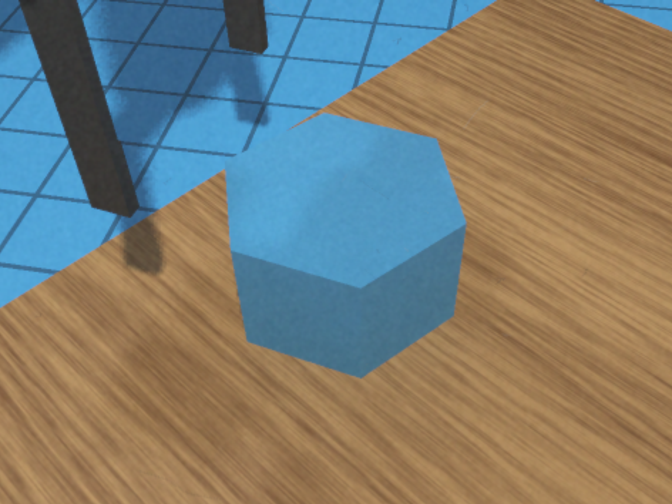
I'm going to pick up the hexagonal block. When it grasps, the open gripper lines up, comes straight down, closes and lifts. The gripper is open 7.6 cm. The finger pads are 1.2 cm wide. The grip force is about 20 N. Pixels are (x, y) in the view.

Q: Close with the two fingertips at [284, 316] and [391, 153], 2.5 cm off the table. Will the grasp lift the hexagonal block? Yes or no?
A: Yes
